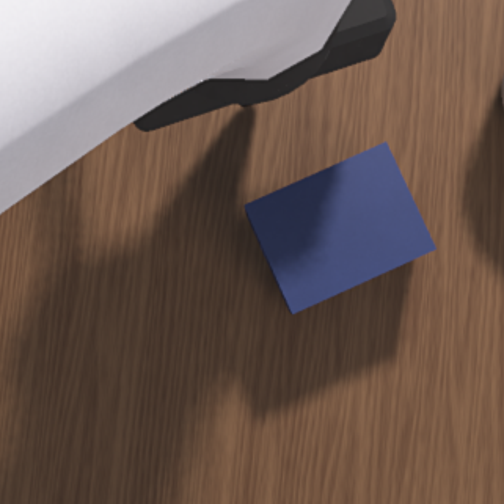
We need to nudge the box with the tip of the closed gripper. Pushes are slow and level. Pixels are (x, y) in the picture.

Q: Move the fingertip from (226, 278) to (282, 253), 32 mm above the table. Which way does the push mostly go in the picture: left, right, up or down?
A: right

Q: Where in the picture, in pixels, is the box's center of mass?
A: (334, 231)

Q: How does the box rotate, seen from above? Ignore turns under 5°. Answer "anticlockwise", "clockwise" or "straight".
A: straight
